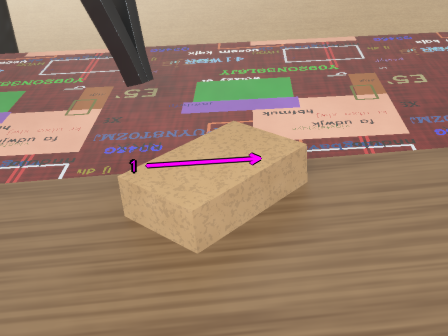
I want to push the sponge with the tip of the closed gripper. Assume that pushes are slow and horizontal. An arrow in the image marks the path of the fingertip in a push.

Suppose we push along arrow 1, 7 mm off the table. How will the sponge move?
It slides, and turns clockwise by about 30° (seen from above).
